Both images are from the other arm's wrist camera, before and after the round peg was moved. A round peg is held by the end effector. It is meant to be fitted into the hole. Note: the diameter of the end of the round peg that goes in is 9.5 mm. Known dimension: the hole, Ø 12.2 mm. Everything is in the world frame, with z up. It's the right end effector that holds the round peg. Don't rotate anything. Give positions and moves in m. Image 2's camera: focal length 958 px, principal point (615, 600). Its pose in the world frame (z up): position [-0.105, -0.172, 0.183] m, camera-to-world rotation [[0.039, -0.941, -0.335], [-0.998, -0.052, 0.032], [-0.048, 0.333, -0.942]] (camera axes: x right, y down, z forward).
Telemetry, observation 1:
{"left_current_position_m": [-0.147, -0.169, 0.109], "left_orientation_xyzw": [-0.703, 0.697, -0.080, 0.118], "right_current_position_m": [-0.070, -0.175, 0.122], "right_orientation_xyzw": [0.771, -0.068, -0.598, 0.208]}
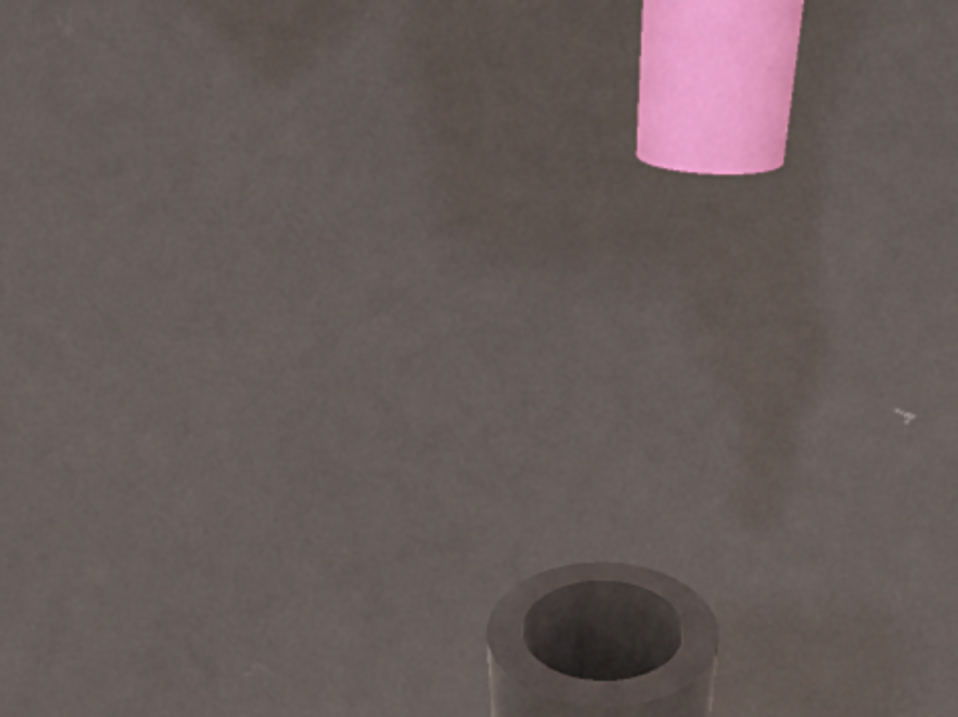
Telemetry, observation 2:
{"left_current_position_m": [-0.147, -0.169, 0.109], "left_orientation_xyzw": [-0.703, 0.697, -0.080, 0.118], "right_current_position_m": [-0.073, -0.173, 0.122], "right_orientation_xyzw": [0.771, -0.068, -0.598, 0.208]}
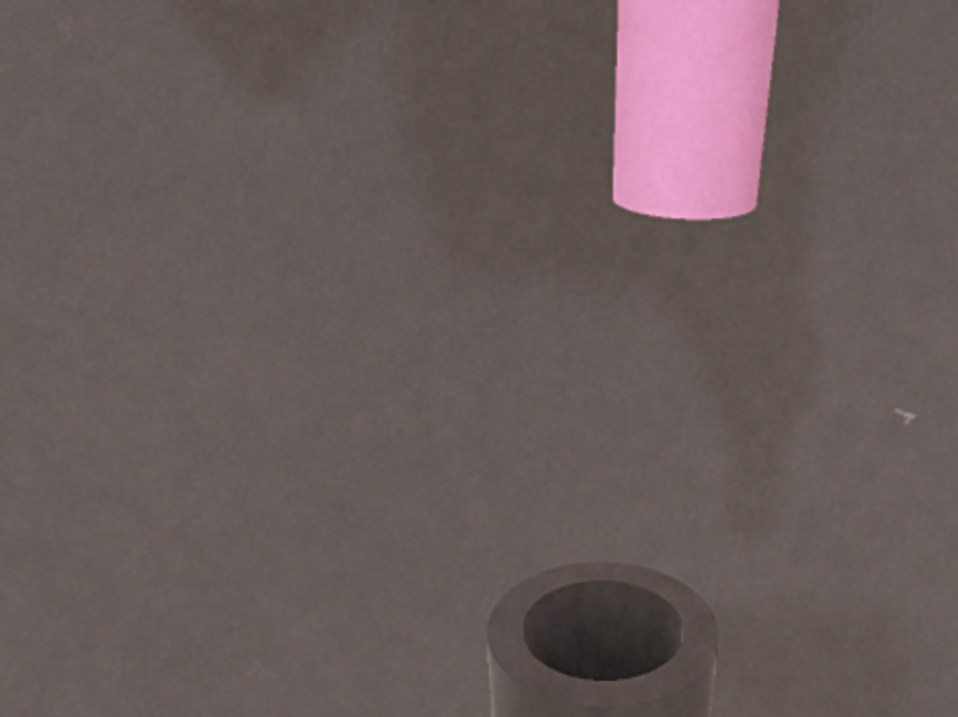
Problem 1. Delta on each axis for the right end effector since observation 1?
[-0.003, 0.002, 0.000]
